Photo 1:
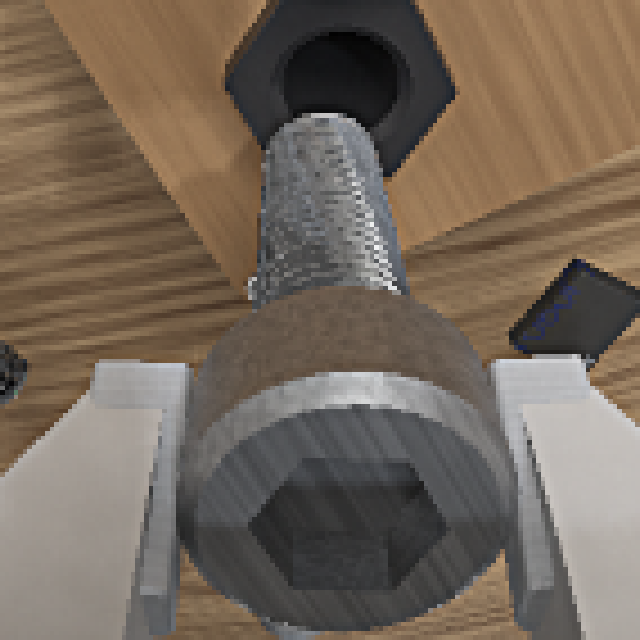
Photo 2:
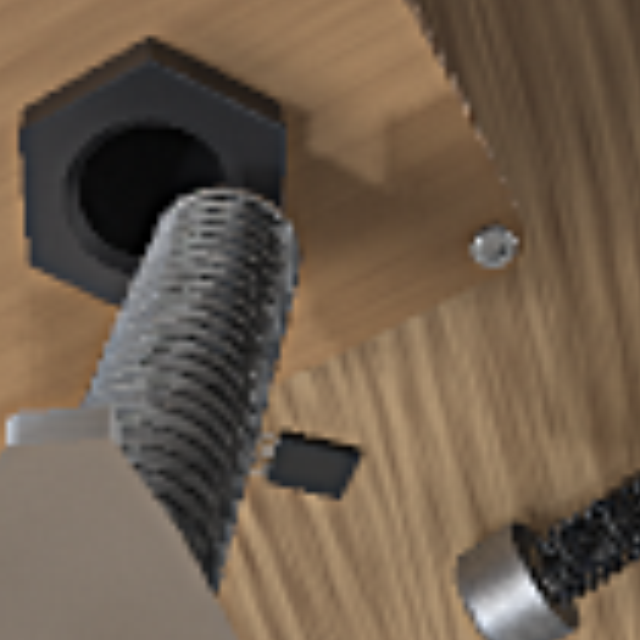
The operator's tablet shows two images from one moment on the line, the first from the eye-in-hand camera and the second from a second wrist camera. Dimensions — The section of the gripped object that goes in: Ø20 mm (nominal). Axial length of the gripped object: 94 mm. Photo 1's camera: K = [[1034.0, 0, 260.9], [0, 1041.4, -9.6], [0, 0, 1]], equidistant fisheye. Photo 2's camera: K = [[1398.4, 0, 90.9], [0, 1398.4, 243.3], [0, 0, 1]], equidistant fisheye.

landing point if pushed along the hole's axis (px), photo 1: (319, 140)
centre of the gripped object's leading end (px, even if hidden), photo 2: (229, 250)
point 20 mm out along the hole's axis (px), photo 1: (346, 151)
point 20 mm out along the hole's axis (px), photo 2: (152, 275)
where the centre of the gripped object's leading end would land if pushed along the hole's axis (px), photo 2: (226, 219)
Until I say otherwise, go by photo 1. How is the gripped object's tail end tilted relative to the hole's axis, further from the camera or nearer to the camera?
nearer
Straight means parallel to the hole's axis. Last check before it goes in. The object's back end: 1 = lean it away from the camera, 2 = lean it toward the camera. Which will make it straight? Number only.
1
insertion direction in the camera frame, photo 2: [0.04, -0.49, 0.87]
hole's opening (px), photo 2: (153, 200)
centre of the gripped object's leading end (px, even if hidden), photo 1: (320, 165)
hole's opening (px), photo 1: (341, 91)
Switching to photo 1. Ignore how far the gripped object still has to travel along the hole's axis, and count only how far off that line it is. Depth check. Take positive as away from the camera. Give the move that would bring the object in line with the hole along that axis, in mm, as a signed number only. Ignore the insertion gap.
-10
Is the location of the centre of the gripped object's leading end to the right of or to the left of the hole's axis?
left
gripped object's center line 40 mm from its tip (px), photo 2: (167, 432)
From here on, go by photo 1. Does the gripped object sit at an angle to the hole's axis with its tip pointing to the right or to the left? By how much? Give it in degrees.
left, 1°
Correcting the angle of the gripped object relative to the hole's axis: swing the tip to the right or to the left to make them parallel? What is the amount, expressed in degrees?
right, 1°
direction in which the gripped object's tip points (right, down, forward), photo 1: [0.03, -0.18, 0.98]
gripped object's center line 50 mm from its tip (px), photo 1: (332, 302)
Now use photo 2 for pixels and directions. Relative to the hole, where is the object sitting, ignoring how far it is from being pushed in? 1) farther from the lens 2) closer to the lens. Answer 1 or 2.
1
